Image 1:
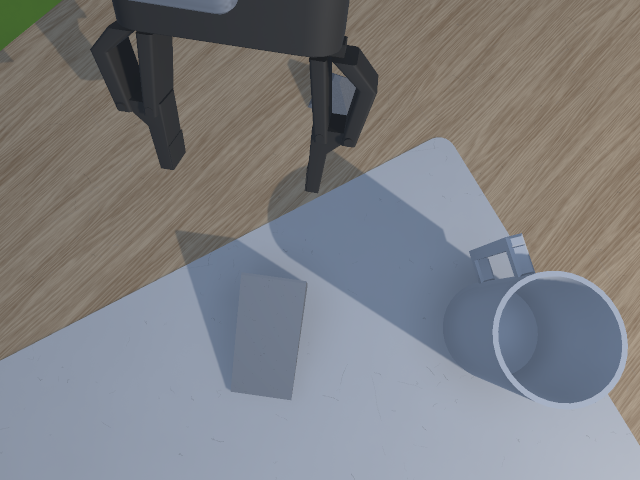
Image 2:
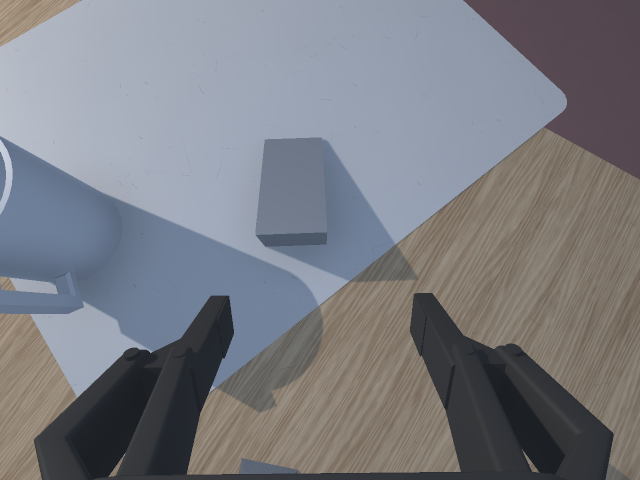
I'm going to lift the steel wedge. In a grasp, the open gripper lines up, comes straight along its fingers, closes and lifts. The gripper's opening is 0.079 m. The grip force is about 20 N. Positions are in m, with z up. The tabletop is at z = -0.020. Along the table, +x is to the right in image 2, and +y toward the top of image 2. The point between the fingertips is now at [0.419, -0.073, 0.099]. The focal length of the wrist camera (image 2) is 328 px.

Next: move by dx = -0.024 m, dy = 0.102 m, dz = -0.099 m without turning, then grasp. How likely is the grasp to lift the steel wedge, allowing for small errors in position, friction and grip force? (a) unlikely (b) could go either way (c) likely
c
